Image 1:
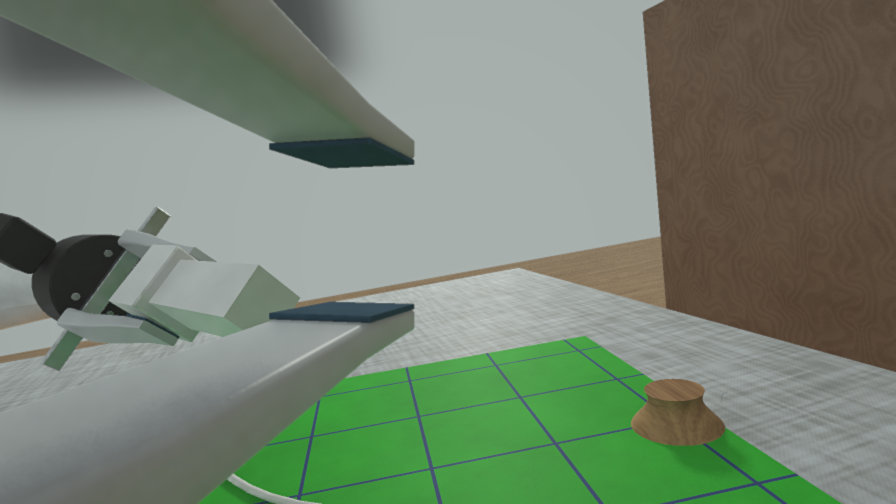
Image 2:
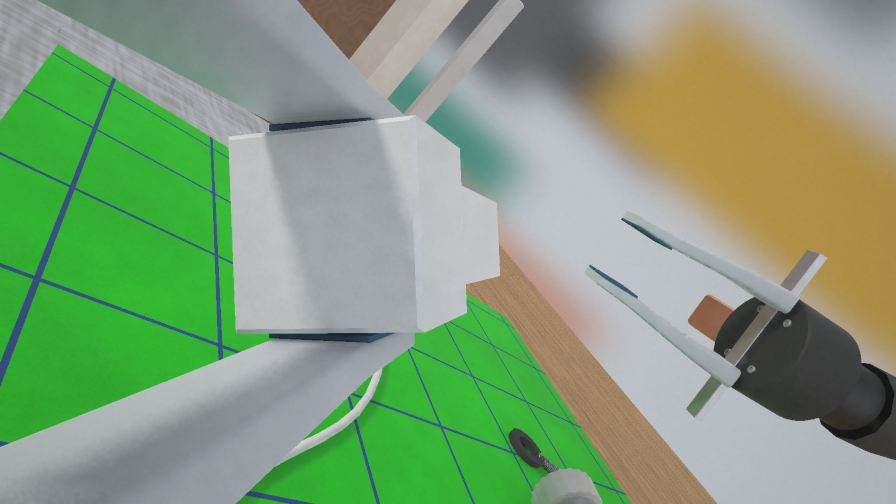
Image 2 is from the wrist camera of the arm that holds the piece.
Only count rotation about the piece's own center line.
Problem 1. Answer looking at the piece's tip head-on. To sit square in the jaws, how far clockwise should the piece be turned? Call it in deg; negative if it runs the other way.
-3
